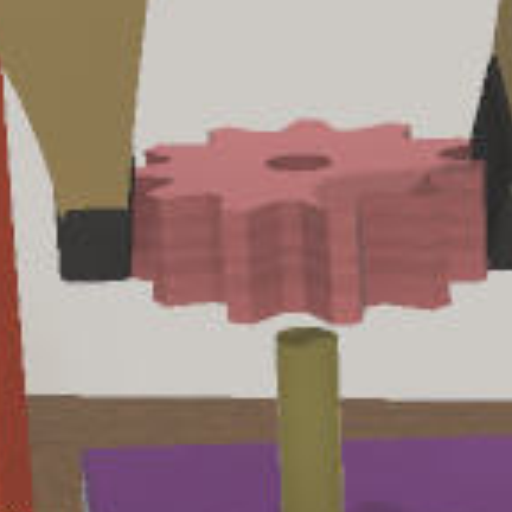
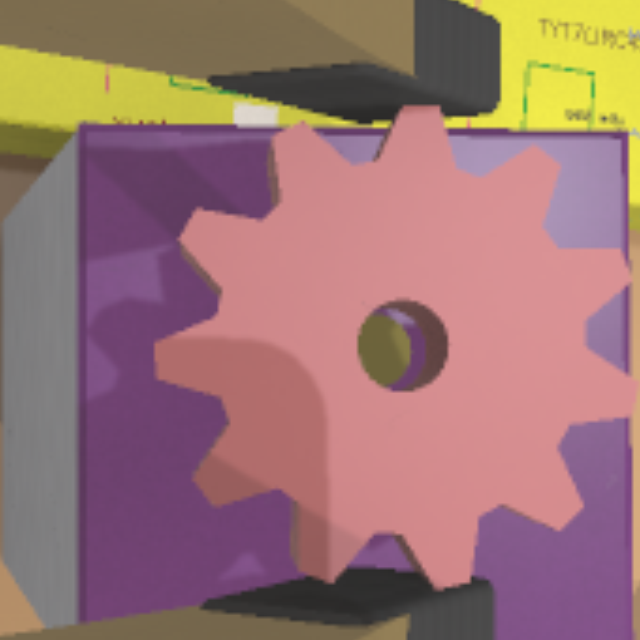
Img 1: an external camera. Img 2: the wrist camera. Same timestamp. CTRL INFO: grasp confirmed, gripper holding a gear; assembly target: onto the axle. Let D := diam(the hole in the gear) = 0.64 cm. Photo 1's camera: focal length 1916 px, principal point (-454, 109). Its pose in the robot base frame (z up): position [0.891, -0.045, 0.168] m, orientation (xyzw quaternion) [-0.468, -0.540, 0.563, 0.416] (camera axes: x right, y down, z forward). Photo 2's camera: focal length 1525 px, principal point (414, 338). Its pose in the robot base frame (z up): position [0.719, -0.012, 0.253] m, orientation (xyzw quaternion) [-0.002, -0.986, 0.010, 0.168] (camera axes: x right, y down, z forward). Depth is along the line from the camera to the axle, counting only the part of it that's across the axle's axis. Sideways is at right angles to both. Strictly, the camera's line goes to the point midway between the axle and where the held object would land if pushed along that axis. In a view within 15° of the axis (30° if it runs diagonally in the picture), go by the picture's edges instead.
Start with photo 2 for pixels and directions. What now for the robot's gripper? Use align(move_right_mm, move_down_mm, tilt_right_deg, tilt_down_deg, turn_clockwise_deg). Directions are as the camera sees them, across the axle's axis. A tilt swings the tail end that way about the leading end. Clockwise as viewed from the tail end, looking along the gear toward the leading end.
align(0.0, -0.1, 0, 1, 0)
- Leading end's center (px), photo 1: (304, 268)
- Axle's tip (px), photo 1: (306, 336)
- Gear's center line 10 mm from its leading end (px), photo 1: (299, 175)
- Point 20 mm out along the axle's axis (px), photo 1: (299, 151)
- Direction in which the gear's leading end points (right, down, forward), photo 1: [0.14, 0.97, 0.21]
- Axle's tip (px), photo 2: (374, 351)
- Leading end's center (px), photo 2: (384, 350)
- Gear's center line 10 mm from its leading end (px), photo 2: (400, 346)
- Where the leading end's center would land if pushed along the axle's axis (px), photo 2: (374, 351)
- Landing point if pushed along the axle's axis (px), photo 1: (307, 336)
